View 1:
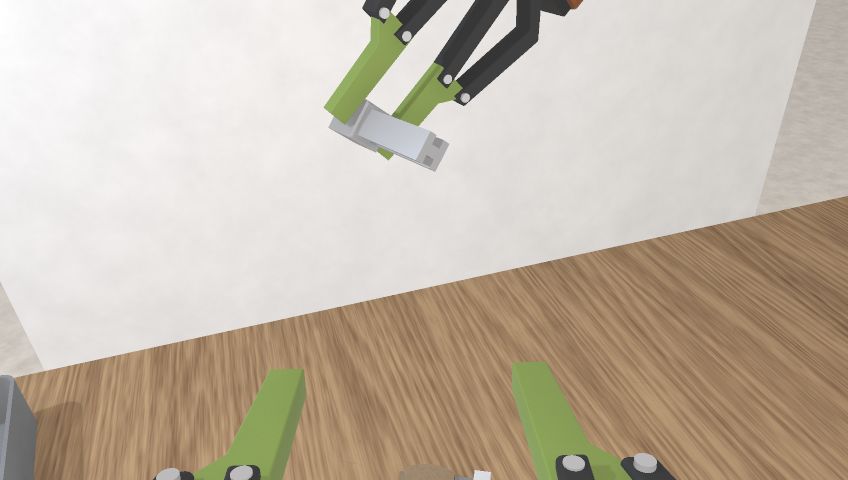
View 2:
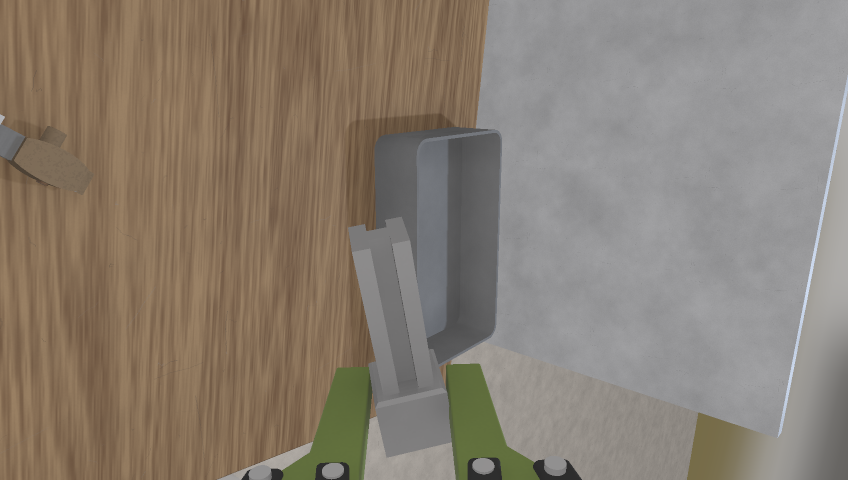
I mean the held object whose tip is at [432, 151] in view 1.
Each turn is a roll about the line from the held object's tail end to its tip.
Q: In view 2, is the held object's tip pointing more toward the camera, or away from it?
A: toward

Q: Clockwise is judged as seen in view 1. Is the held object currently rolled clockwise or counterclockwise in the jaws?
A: counterclockwise

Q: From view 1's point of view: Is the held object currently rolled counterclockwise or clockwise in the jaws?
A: counterclockwise

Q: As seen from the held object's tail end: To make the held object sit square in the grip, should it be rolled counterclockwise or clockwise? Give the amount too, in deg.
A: 8 deg counterclockwise

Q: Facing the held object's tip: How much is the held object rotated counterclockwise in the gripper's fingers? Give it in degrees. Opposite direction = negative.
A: +8
